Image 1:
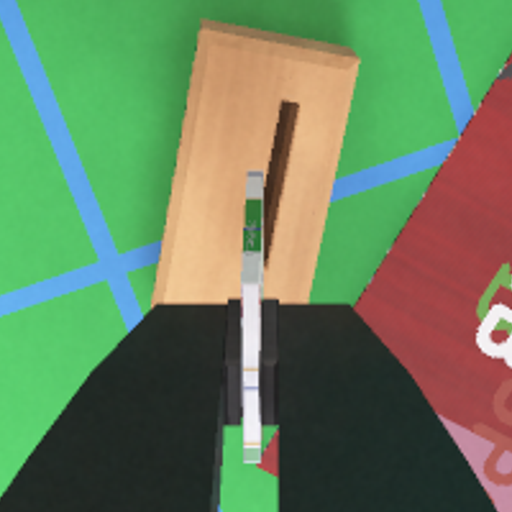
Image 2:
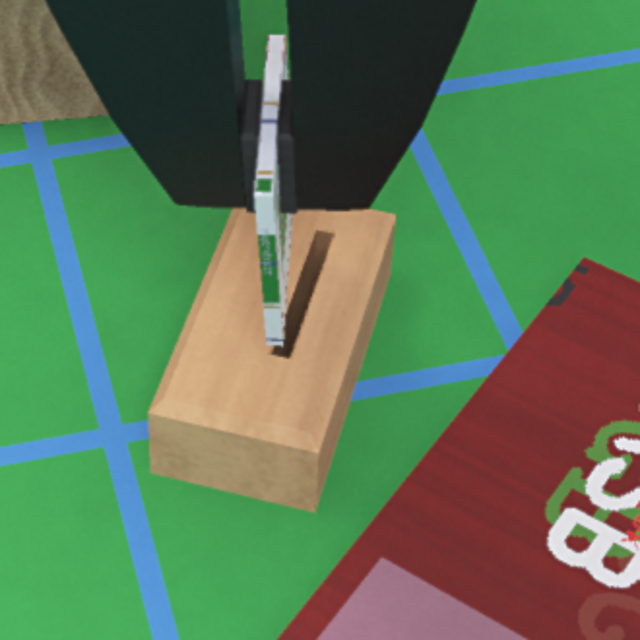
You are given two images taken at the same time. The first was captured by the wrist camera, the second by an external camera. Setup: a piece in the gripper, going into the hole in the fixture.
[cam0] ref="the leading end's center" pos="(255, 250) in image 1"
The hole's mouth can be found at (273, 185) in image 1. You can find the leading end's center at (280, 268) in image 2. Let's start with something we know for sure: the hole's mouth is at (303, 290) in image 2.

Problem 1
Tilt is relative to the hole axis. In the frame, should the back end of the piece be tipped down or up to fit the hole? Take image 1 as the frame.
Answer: up
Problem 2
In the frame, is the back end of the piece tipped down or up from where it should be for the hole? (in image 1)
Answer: down
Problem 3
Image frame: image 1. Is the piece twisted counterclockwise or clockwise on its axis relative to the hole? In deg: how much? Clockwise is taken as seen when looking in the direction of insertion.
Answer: Counterclockwise, 11°
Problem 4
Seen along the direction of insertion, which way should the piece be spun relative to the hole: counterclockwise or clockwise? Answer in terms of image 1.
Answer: It should be spun clockwise.
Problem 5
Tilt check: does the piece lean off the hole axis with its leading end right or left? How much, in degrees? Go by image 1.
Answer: Right, 3°
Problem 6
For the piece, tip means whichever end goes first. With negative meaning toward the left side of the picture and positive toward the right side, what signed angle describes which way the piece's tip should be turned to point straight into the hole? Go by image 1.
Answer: -3°
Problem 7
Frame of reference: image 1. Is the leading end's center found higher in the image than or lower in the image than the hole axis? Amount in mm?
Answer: Lower, 6.4 mm
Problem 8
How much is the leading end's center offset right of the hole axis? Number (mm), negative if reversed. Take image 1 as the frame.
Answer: -3.0
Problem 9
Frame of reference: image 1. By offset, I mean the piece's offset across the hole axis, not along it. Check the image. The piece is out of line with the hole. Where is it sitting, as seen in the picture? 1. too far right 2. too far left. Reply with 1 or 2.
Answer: 2
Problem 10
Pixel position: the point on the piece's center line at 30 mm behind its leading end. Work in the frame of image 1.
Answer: (251, 368)
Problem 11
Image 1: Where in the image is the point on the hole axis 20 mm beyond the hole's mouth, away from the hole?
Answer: (281, 223)
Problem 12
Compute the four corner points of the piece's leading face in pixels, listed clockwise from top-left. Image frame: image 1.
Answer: (247, 169), (263, 169), (264, 327), (249, 327)
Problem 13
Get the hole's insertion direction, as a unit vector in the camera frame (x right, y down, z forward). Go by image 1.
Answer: [-0.05, -0.30, 0.95]
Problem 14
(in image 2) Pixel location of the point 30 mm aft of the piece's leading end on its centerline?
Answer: (271, 122)
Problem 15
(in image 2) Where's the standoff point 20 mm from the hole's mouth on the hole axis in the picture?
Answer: (308, 183)
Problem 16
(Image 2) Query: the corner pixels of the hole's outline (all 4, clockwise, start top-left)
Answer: (316, 228), (334, 231), (289, 357), (270, 353)
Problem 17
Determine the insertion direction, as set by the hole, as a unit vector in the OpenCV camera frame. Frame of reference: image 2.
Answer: [0.04, 0.71, 0.70]
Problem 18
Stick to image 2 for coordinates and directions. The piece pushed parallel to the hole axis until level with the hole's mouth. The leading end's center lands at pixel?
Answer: (278, 323)
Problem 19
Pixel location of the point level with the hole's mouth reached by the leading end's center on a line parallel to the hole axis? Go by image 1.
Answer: (253, 229)
